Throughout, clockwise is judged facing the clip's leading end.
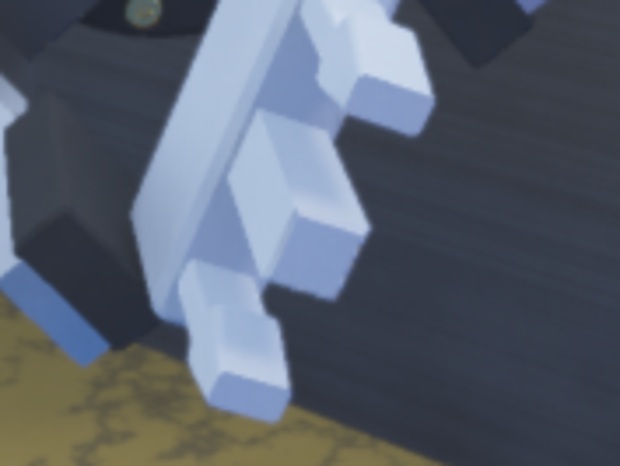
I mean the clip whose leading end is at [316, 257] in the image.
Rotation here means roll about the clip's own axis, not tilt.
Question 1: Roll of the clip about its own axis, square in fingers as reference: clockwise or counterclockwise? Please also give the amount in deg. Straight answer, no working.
28° counterclockwise
